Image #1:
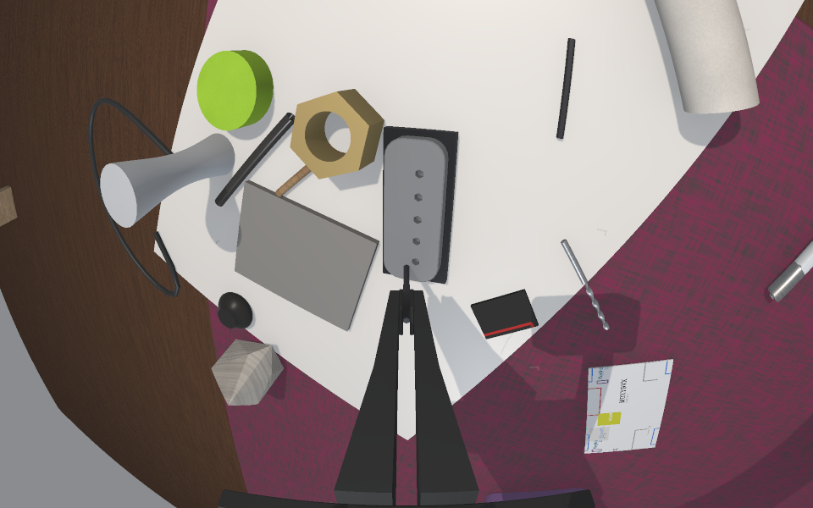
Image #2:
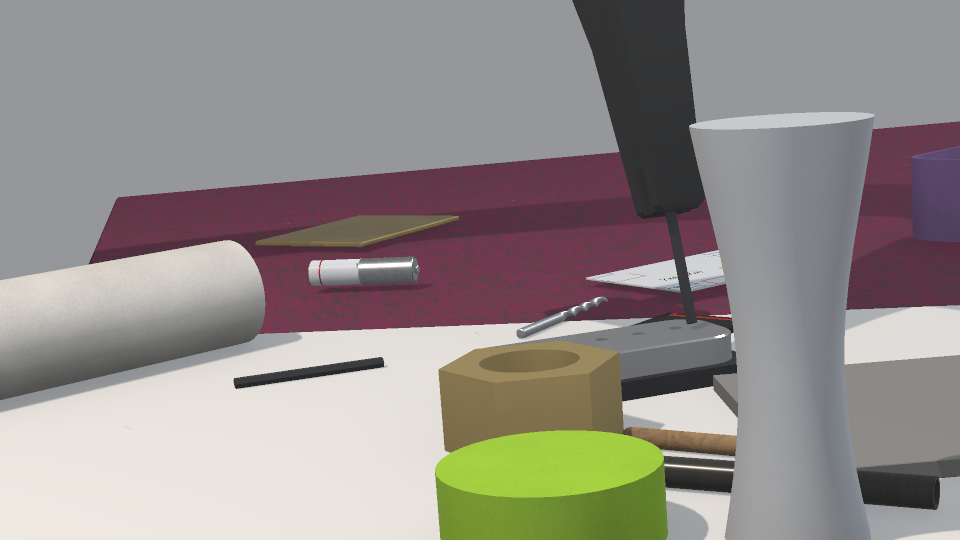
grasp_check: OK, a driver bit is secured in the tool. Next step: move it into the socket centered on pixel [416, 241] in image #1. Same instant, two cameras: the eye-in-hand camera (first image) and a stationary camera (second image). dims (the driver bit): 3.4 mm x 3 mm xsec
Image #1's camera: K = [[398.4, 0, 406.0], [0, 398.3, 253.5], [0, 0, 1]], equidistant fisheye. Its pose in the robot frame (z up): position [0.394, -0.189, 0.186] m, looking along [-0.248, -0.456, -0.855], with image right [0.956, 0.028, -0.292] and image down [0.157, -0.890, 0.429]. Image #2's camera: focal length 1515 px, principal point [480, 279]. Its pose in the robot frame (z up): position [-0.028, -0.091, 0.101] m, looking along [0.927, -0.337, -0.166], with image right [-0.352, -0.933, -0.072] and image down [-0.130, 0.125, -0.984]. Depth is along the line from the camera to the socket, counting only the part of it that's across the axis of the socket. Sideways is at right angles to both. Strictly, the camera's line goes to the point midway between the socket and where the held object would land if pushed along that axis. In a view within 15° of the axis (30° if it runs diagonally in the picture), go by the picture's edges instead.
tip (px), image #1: [406, 267]
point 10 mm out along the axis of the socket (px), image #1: [410, 249]
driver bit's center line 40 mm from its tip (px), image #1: [406, 312]
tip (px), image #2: [692, 323]
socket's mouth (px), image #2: [638, 333]
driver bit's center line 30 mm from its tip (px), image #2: [672, 219]
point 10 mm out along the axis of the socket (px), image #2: [637, 298]
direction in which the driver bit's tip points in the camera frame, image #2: [0.17, 0.98, -0.11]
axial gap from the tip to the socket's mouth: 1.6 mm
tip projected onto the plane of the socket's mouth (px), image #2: [692, 328]
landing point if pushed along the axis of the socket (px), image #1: [407, 265]
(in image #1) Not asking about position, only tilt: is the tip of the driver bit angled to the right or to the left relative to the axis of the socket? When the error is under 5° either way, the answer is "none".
left
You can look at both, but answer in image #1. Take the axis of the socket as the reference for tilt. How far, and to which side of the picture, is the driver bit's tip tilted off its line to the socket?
15° to the left
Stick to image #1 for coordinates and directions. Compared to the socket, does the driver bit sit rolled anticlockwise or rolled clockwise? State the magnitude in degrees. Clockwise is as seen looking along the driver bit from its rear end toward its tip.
Hard to tell from this view: somewhere between 24° clockwise and 10° anticlockwise. A closer look or another angle would help.
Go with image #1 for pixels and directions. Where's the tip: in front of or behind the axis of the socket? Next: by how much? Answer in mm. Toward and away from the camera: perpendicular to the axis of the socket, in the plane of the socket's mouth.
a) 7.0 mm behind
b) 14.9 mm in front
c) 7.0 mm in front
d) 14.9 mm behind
d
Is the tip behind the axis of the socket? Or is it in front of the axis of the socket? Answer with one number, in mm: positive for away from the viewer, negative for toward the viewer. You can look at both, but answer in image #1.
14.9
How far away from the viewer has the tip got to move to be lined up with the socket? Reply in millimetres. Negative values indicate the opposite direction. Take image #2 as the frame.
-2.8
